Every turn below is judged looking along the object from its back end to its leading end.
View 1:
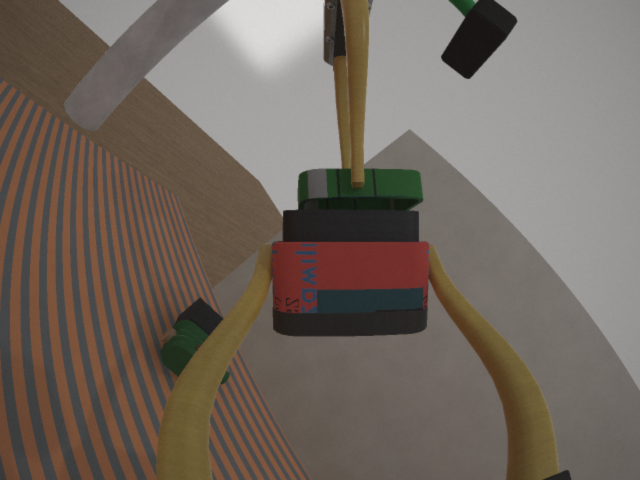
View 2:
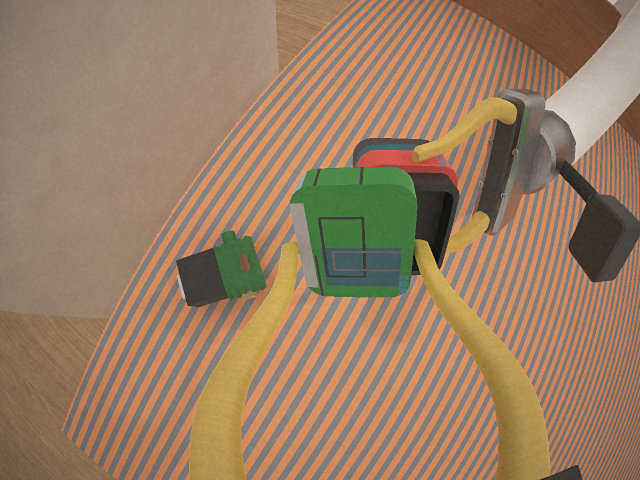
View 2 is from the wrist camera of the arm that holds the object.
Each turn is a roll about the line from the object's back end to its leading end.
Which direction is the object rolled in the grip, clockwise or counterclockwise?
Counterclockwise
